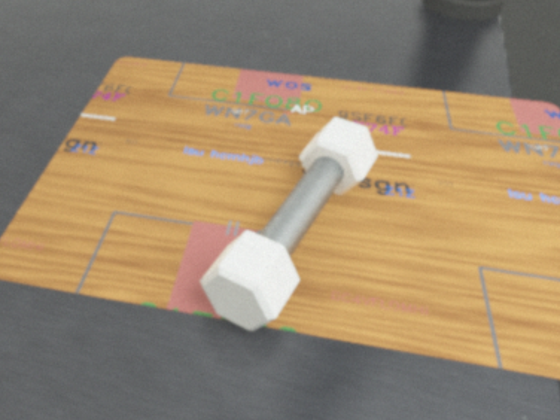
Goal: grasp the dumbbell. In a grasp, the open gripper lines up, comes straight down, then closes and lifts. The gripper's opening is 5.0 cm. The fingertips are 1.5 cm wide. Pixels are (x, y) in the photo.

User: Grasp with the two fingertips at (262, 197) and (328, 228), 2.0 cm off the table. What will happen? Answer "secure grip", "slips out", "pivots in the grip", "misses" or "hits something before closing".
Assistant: secure grip
